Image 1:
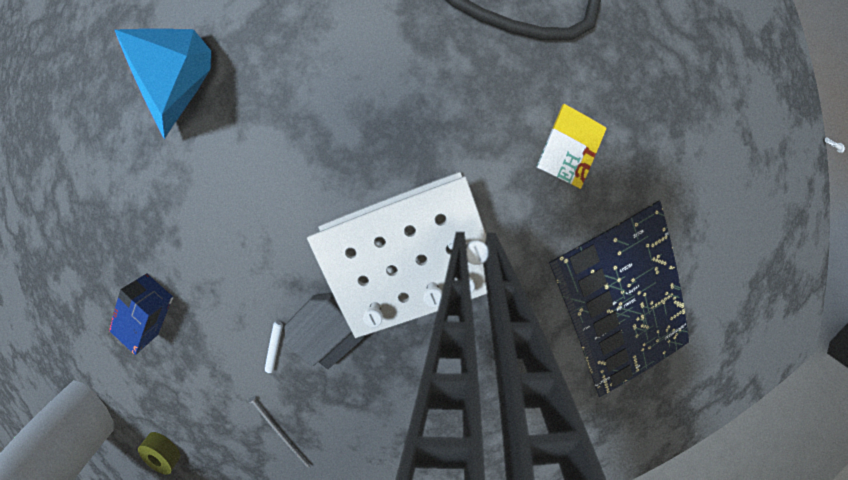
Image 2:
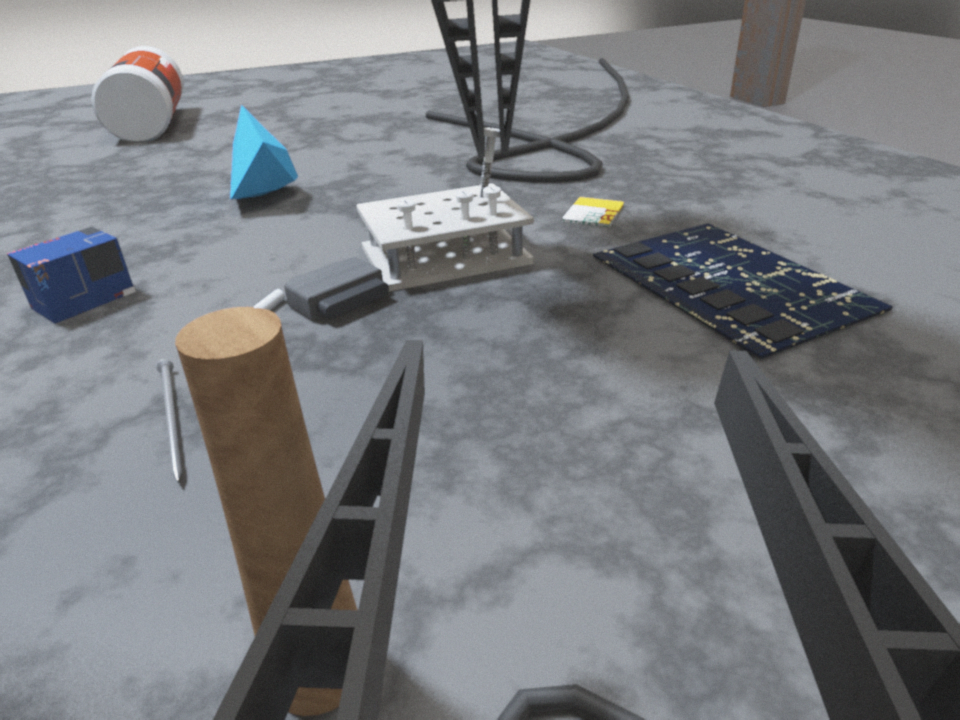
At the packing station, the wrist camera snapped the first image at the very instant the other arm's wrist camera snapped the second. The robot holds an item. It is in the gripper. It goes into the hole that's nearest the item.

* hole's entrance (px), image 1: (451, 249)
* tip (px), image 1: (452, 244)
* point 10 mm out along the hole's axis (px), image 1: (453, 257)
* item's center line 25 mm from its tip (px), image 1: (472, 251)
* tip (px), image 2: (483, 197)
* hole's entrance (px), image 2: (482, 204)
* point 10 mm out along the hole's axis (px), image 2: (482, 182)
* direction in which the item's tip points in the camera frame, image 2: [-0.14, 0.91, 0.38]
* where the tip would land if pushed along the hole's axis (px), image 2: (483, 202)
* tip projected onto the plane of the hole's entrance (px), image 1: (452, 242)
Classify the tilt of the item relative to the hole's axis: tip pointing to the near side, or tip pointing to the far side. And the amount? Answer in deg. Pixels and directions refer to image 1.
far side, 7°
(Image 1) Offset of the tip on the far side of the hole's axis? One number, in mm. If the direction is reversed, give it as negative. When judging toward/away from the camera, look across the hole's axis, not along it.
-3
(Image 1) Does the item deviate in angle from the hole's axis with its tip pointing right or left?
left
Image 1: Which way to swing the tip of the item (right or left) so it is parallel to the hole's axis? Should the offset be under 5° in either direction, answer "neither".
right
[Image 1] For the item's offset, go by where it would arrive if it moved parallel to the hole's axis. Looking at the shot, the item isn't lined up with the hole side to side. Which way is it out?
Right
